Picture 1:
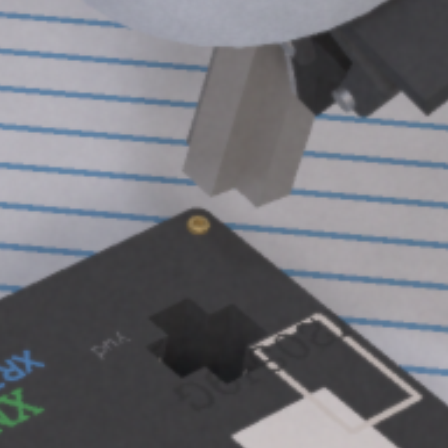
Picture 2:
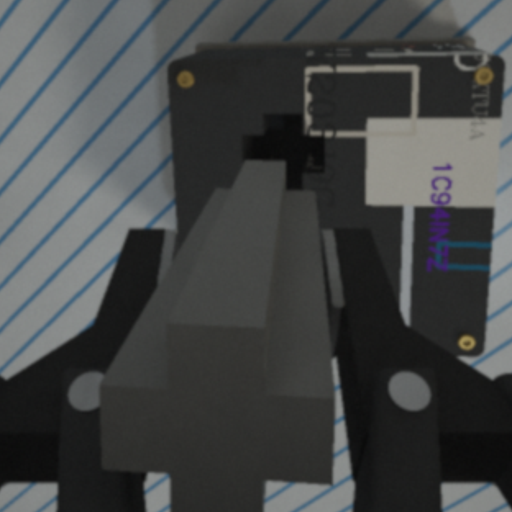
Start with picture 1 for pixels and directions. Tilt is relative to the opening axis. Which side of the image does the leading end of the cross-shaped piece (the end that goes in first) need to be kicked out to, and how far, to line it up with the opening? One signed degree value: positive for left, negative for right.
-5°
